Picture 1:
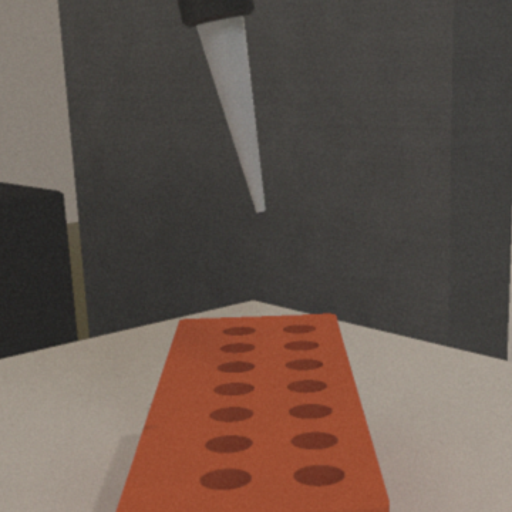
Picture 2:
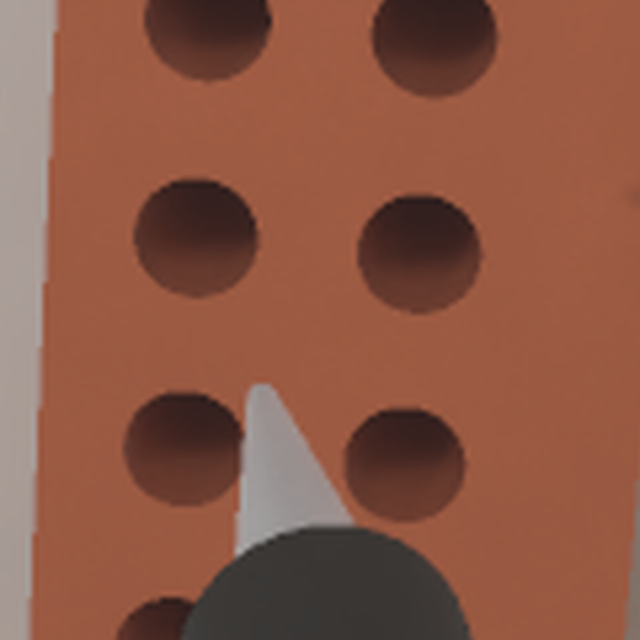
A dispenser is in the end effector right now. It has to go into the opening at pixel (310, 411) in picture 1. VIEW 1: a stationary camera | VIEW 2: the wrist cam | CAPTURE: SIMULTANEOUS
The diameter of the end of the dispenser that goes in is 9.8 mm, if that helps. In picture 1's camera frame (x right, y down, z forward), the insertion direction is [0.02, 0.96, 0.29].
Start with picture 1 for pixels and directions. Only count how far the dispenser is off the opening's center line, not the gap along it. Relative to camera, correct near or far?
Far
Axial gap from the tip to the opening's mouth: 48.0 mm
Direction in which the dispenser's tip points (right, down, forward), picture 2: [-0.17, -0.20, 0.96]
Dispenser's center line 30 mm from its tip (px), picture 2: (305, 580)
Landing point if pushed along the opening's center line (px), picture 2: (317, 199)
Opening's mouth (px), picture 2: (196, 238)
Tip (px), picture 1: (260, 211)
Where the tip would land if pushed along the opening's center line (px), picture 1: (269, 418)
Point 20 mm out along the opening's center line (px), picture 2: (164, 313)
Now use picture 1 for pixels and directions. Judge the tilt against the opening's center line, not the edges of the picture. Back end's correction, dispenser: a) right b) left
a
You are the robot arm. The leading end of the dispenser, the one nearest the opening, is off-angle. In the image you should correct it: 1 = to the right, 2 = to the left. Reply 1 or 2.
2
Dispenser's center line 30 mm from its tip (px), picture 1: (230, 69)
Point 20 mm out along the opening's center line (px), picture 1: (308, 329)
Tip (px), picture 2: (262, 397)
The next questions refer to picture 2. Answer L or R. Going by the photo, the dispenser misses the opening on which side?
R
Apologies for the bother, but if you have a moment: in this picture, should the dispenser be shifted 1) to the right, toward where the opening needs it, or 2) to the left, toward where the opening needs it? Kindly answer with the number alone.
2
